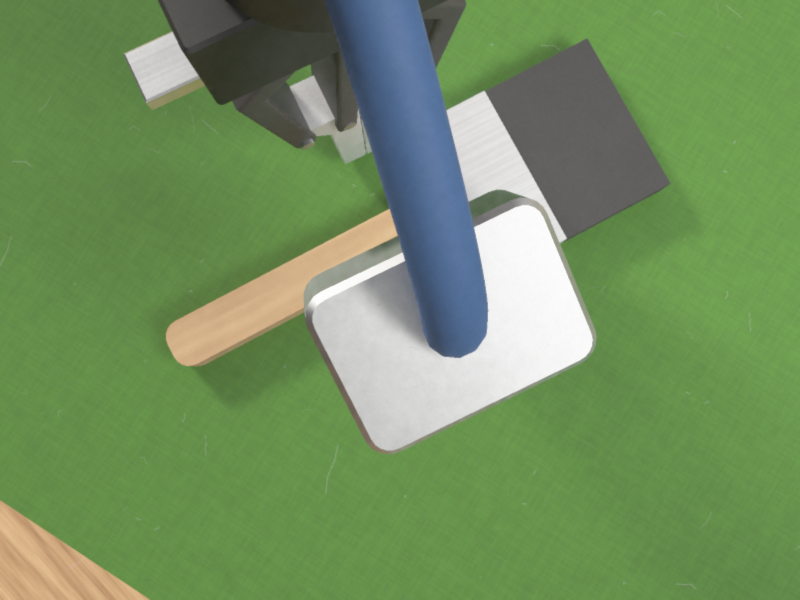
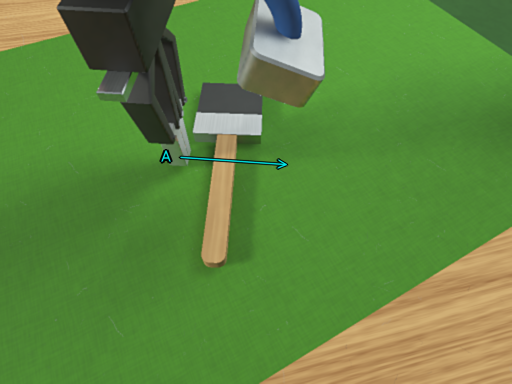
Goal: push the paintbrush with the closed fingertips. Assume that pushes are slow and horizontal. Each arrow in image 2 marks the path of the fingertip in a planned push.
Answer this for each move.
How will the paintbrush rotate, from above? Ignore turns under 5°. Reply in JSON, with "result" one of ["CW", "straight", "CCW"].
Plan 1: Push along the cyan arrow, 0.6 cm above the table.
{"result": "CCW"}
